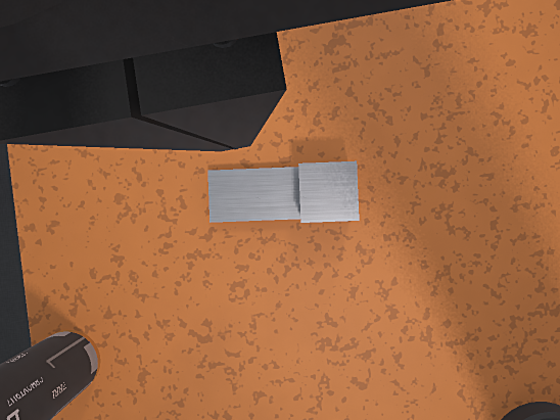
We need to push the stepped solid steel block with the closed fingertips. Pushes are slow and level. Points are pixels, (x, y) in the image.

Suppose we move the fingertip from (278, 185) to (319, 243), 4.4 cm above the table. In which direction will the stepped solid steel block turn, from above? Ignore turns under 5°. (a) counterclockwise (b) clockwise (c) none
a
